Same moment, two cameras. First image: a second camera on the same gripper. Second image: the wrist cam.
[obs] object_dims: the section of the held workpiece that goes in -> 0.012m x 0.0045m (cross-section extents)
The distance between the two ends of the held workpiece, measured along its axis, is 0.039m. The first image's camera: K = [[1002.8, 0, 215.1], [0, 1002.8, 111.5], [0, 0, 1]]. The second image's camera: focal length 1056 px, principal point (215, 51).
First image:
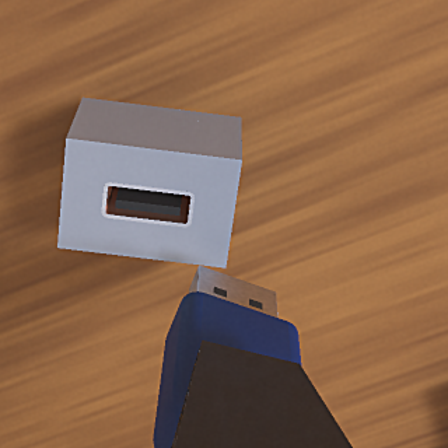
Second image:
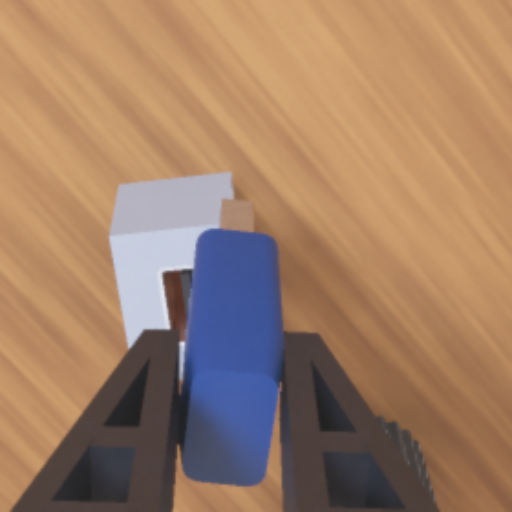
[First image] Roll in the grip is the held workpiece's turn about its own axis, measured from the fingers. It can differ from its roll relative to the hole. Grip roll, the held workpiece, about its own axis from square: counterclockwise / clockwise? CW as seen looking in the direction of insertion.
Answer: Clockwise
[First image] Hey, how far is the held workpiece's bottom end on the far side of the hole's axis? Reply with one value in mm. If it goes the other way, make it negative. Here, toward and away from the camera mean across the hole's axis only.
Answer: 9.5
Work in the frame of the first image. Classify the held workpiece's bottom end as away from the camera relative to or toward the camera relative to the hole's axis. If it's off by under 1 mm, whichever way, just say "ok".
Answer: Away
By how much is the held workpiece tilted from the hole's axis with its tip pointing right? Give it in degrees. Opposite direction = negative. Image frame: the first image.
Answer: 0.5
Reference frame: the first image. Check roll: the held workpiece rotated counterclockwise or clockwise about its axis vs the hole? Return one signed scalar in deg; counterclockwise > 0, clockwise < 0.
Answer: -13.3
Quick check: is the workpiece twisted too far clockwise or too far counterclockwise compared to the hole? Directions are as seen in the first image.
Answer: clockwise
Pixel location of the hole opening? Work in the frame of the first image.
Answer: (148, 204)
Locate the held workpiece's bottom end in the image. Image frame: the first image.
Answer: (232, 290)
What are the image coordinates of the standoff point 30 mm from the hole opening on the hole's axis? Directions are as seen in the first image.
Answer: (128, 317)
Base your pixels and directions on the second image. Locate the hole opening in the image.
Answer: (182, 305)
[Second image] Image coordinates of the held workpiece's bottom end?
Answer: (232, 238)
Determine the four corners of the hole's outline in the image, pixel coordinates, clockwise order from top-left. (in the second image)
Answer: (161, 271), (193, 267), (203, 339), (172, 342)
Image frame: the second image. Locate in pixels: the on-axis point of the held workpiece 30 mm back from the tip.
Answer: (230, 374)
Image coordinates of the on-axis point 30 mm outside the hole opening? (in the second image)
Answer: (176, 443)
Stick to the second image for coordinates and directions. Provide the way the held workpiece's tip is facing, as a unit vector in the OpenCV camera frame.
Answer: [0.02, -0.33, 0.94]
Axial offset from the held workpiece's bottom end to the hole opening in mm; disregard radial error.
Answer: 6.3 mm
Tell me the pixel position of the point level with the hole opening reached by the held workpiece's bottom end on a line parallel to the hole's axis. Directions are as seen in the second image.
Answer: (231, 216)
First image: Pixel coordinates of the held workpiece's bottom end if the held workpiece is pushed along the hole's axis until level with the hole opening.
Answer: (232, 268)
